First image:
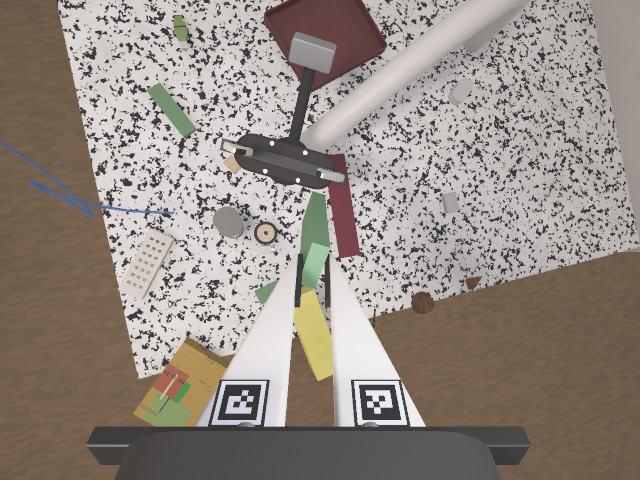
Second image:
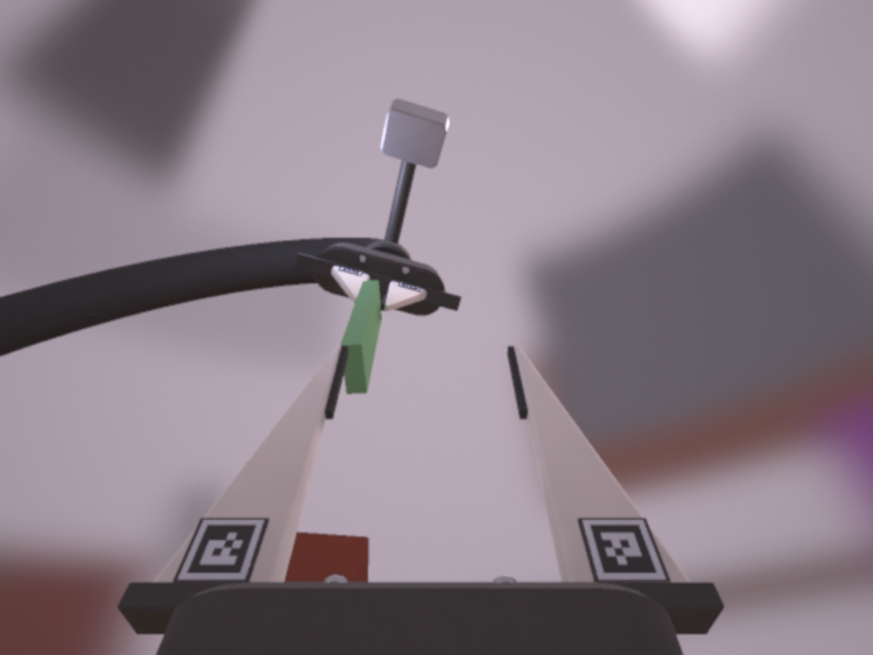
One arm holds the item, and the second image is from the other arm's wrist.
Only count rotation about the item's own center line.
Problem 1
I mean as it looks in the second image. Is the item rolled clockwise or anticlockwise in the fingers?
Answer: anticlockwise
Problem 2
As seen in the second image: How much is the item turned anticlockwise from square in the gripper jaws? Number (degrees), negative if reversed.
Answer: 18
